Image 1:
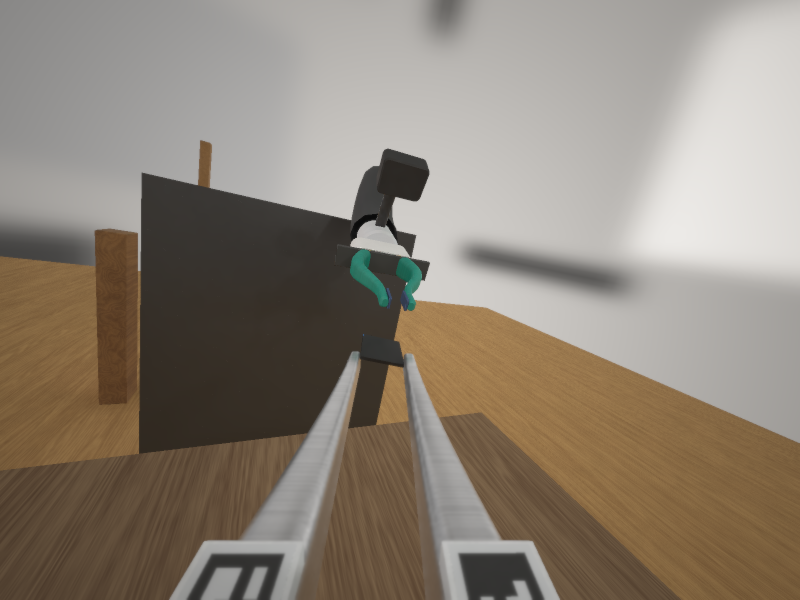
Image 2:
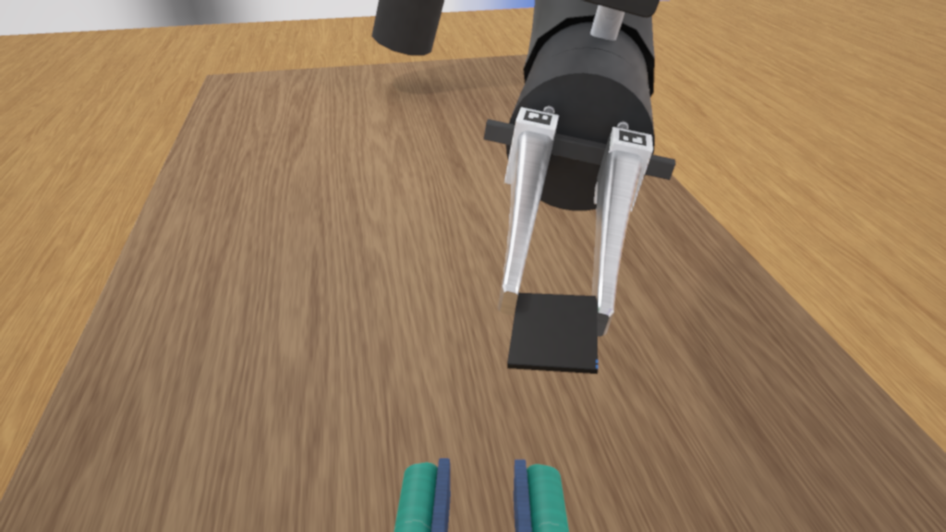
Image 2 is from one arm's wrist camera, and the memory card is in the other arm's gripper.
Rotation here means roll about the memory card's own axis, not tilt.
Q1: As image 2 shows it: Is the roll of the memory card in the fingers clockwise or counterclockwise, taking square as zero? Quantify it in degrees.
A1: counterclockwise, 12 degrees

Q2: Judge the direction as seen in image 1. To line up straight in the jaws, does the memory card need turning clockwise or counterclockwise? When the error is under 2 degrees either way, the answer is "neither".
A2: counterclockwise

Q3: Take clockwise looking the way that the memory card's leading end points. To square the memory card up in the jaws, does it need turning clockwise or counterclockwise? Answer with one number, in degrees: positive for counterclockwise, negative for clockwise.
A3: 12

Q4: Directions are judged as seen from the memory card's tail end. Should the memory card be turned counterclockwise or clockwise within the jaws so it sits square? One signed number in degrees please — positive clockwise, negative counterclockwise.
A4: -12
